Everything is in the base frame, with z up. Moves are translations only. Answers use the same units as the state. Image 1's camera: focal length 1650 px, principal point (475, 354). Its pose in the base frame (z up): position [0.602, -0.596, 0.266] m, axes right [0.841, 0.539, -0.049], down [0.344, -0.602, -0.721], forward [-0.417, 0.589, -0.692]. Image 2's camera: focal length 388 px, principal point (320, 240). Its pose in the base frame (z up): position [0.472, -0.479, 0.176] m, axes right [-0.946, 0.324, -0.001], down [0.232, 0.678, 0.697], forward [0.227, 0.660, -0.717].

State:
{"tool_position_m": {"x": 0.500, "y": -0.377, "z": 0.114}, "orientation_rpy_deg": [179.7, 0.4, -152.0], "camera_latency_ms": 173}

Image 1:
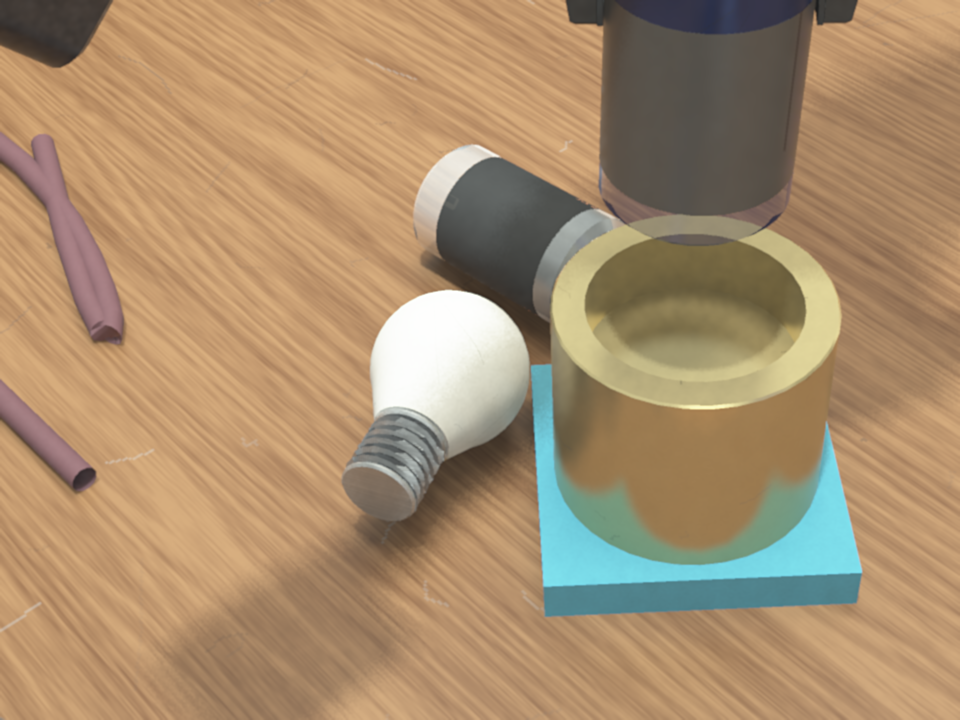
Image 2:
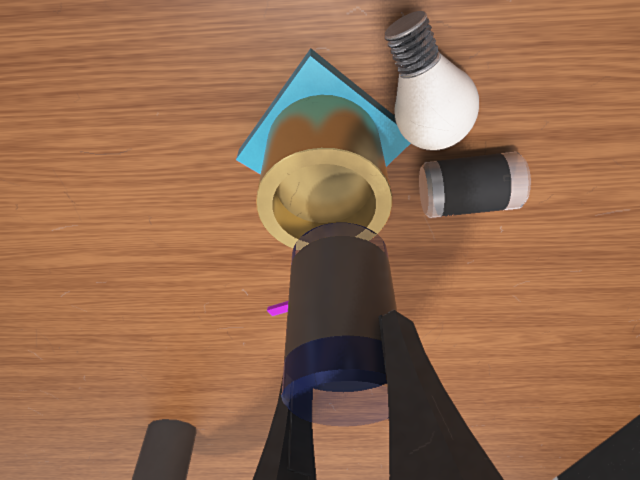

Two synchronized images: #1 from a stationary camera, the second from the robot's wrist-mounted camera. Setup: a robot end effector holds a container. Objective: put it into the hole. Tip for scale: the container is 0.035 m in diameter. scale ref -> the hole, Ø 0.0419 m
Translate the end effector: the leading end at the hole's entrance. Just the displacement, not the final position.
{"x": 0.004, "y": -0.005, "z": -0.022}
